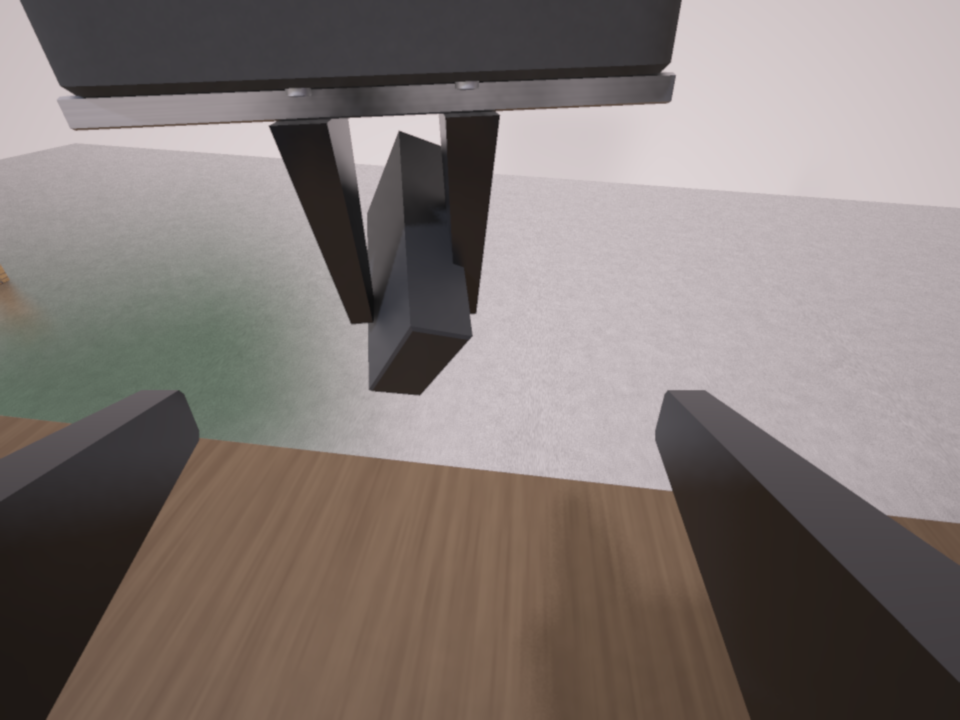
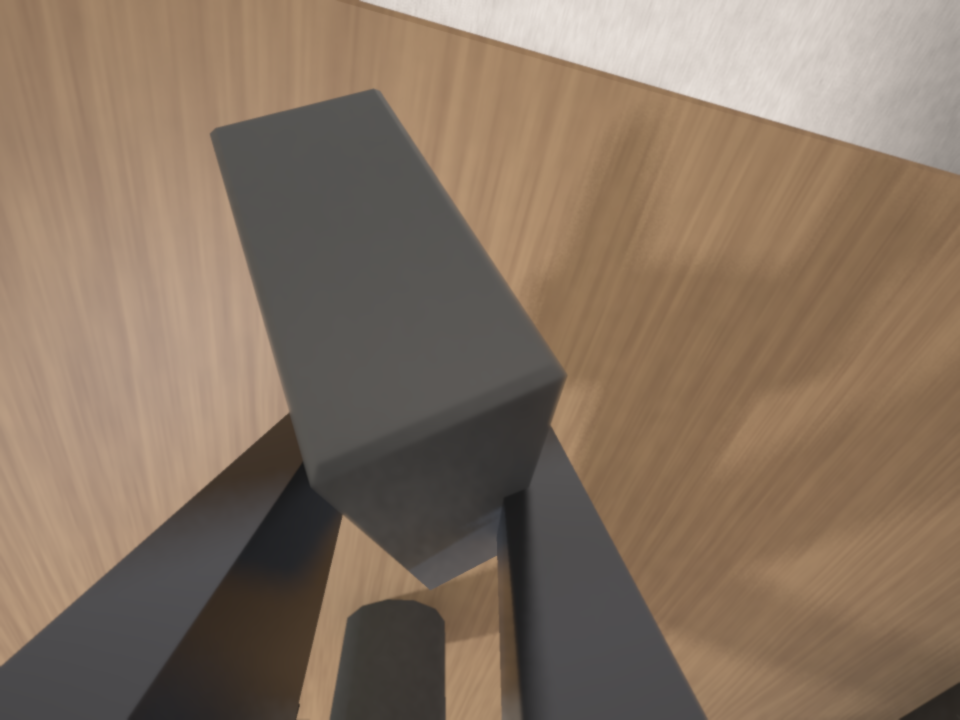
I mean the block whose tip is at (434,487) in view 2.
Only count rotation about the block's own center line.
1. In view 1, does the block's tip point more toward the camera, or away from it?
toward
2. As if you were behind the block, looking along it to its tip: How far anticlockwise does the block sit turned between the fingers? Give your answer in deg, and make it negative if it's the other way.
25.6
